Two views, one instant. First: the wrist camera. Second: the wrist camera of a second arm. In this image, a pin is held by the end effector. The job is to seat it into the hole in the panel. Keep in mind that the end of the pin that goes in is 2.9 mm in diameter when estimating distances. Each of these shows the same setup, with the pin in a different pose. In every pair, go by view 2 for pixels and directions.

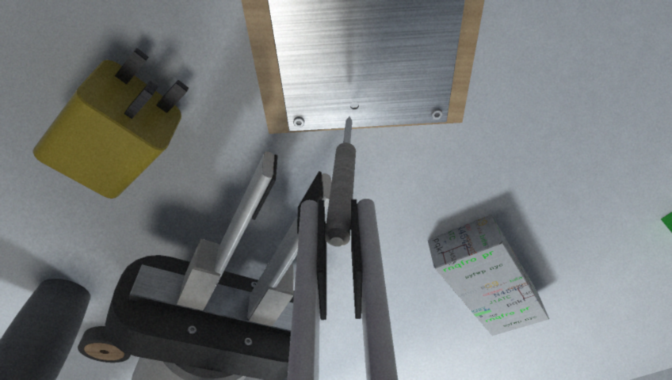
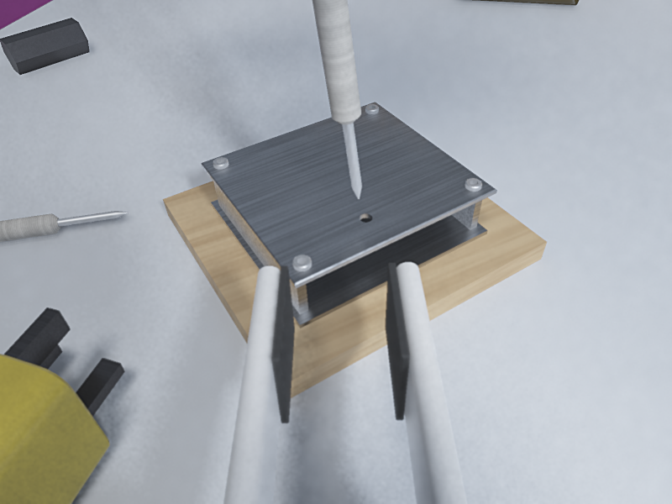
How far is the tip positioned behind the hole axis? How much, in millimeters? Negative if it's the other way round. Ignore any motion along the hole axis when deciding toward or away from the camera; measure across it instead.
-1
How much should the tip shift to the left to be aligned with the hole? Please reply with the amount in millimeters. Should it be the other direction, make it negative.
-2
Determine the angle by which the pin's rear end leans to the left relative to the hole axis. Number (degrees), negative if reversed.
+6.7
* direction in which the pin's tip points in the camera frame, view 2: [0.14, 0.72, 0.68]

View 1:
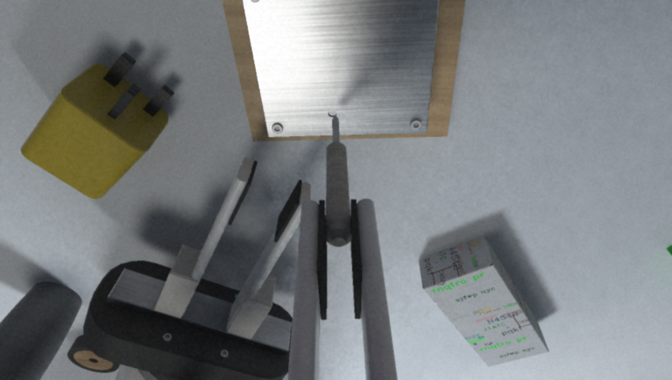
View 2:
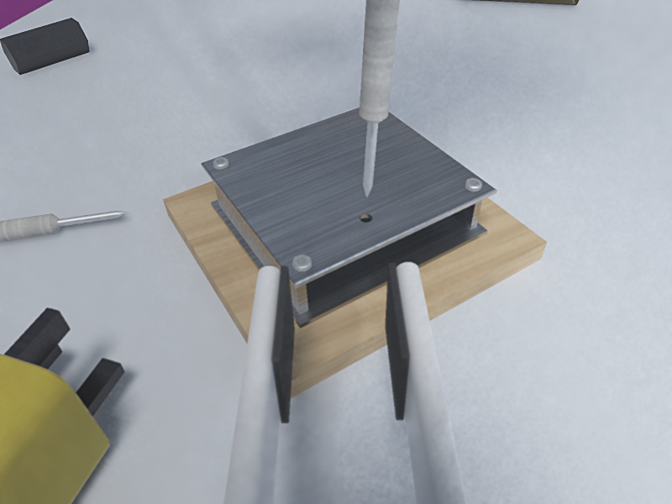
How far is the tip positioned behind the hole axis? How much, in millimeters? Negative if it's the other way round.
+3
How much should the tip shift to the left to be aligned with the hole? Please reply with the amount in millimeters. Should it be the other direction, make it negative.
0
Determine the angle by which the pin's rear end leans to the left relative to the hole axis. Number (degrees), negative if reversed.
-3.0
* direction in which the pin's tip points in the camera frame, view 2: [-0.03, 0.73, 0.68]

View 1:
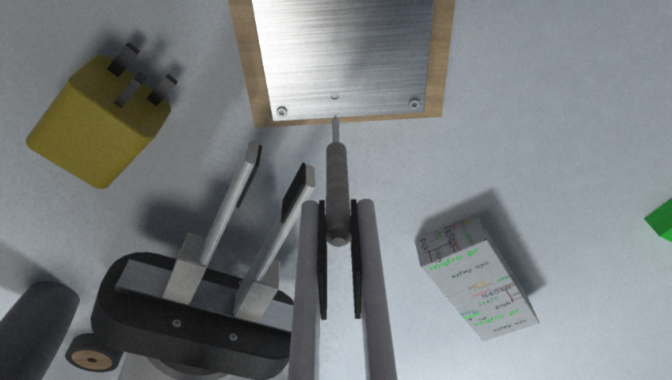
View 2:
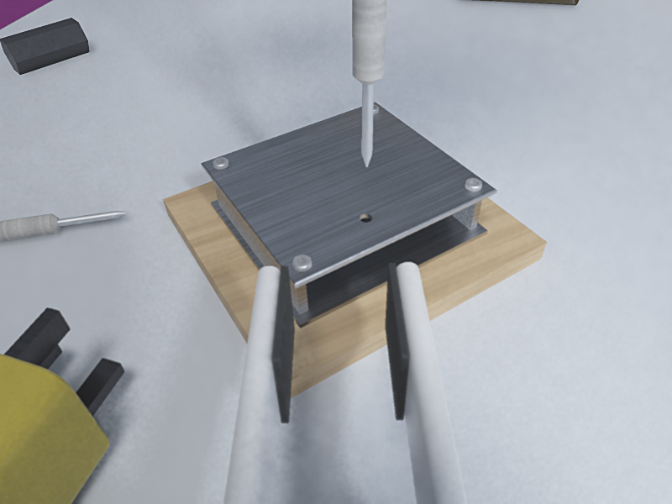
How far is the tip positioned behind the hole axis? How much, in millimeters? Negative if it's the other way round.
0
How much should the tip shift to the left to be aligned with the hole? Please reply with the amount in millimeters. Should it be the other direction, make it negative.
0
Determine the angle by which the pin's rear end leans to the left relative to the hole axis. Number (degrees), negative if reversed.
0.0
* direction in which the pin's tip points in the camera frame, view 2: [0.03, 0.71, 0.71]

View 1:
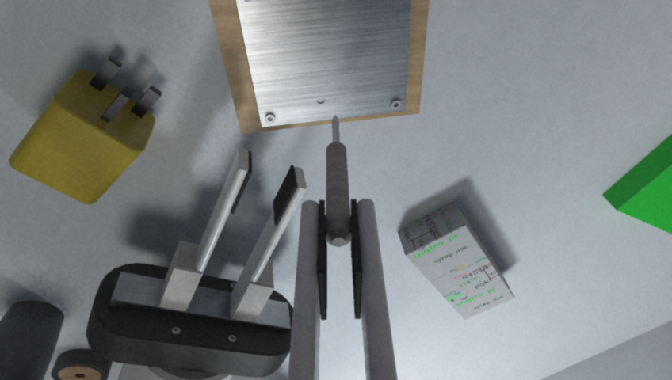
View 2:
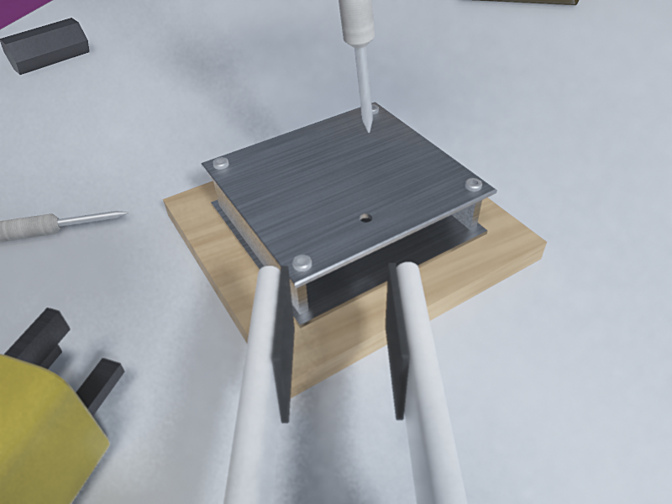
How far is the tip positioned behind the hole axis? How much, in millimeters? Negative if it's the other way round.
+7
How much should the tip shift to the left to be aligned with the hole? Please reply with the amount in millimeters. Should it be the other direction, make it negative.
0
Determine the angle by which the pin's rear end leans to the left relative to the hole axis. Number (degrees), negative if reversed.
+5.9
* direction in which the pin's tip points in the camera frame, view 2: [0.13, 0.68, 0.72]
